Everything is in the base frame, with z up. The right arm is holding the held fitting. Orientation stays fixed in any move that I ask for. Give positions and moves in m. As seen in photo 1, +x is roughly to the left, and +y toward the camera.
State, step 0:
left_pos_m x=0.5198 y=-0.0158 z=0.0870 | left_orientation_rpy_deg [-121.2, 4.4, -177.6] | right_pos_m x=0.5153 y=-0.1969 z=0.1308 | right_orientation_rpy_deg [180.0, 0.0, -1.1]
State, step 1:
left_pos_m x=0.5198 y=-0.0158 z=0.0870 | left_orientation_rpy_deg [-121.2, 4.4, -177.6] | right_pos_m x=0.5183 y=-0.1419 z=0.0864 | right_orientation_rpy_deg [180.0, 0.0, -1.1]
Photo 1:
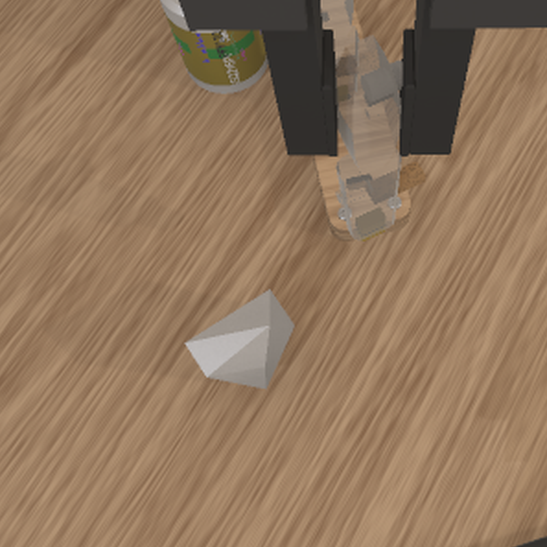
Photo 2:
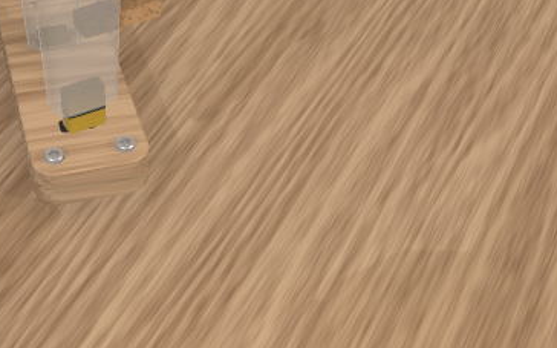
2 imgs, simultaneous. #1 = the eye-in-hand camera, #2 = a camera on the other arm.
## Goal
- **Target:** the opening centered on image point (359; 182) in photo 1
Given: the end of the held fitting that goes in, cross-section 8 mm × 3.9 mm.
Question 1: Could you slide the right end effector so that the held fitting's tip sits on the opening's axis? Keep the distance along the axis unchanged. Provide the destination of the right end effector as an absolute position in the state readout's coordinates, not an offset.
x=0.5214 y=-0.1701 z=0.0864
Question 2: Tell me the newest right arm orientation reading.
[180.0, 0.0, -1.1]
